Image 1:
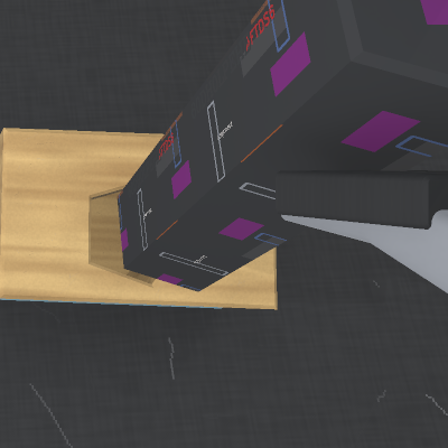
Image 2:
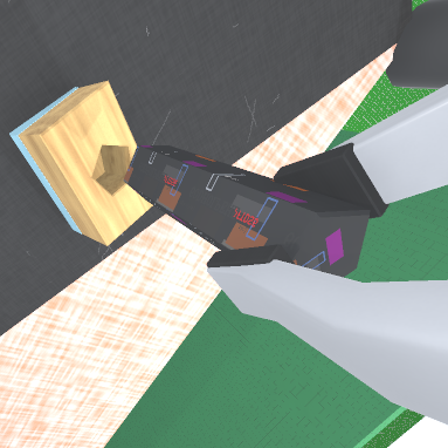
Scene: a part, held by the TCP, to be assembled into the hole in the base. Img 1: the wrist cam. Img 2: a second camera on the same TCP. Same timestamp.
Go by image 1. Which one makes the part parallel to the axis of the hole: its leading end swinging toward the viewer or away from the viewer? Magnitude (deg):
2° away

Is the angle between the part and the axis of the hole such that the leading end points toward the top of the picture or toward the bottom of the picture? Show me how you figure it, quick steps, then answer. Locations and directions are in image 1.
Leading end at [169, 233]
50 mm back along its center line: [236, 174]
If it were straight, that would be at [239, 225]
The difference has a component of 52.1 px toward the top of the picture
At about 4.49 px/mm, that's 52.1 / 4.49 = 11.6 mm
Its tail end leans asin(11.6 / 50) = 13° that way, so its leading end points toward the bottom of the picture
Final answer: down

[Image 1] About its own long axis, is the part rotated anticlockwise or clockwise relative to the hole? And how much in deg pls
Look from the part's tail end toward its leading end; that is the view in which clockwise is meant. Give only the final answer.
2° anticlockwise

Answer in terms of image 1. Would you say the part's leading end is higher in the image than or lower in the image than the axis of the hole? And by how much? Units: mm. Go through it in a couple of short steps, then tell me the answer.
Leading end at [169, 233], hole at [135, 231]
Gap along the axis ≈ 36.5 mm
Pushed straight in, it lands at [136, 236]
Its miss has a component of 5.7 px toward the bottom of the picture
Scale that way ≈ 3.01 px/mm
Offset = 5.7 / 3.01 = 1.9 mm
Final answer: 1.9 mm lower
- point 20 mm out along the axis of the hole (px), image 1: [152, 229]
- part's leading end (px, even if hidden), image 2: [149, 170]
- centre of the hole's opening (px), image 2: [114, 168]
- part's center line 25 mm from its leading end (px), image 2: [169, 180]
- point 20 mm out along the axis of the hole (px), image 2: [131, 170]
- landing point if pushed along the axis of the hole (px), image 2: [116, 166]
